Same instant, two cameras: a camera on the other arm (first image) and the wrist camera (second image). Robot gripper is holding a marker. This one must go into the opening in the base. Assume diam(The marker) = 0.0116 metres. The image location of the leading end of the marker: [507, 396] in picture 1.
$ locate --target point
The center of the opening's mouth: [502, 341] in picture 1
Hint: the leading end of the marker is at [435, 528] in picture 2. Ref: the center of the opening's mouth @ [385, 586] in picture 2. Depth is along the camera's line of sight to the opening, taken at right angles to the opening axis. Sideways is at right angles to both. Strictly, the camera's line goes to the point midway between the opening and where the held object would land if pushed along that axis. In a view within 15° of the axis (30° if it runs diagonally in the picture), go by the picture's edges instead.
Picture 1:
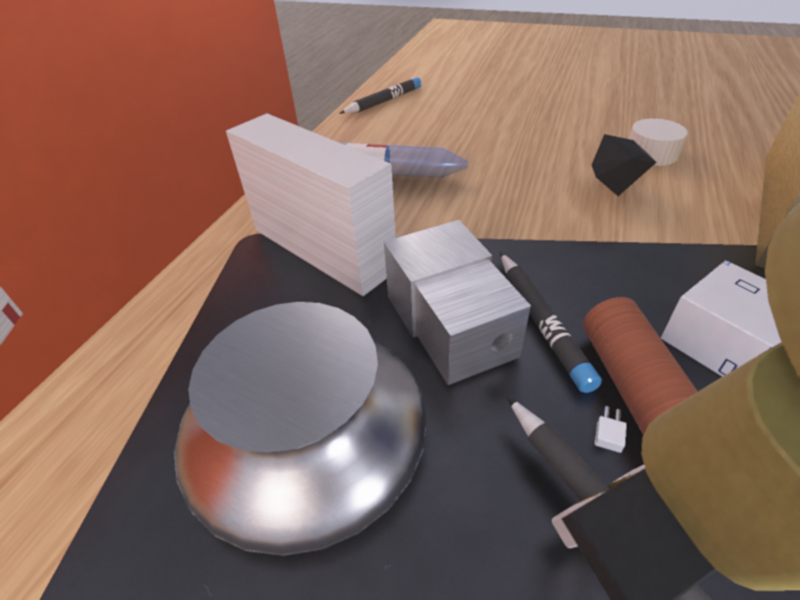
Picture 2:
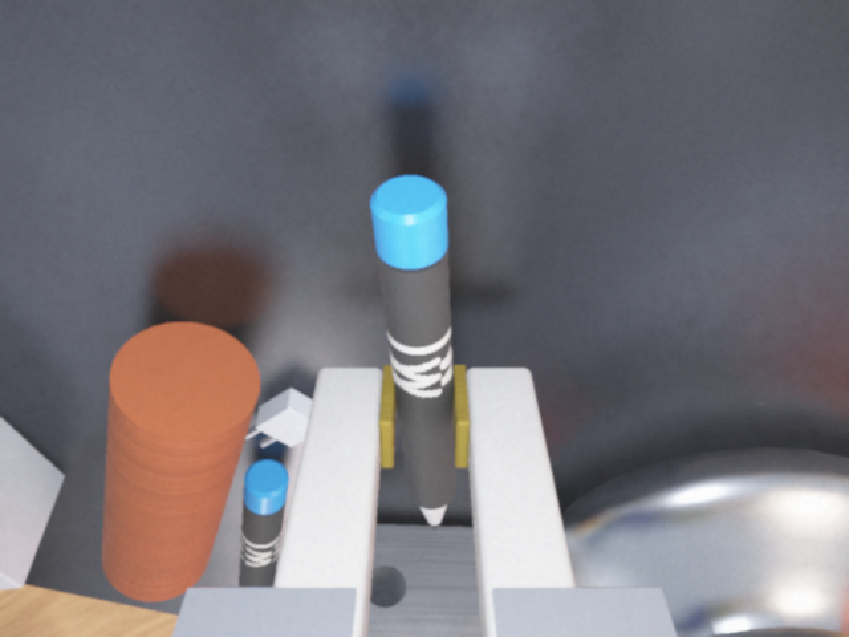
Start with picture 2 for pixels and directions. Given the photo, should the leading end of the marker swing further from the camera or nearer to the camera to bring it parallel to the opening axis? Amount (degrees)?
1° nearer

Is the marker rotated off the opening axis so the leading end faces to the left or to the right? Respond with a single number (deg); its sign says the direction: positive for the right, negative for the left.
6

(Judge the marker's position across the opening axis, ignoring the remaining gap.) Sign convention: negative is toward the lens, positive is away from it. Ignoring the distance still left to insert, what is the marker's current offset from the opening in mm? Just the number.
7

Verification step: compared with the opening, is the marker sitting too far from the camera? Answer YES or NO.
YES

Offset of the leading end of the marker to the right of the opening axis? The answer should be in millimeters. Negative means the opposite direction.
12
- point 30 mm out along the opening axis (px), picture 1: [537, 387]
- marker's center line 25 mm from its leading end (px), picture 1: [544, 438]
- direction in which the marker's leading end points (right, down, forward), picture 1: [-0.50, -0.59, 0.64]
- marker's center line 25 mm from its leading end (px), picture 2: [431, 479]
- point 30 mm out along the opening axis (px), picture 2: [387, 538]
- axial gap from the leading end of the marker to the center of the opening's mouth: 25 mm
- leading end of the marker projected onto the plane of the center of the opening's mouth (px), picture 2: [428, 568]
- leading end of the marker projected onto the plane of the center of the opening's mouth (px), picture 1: [479, 357]
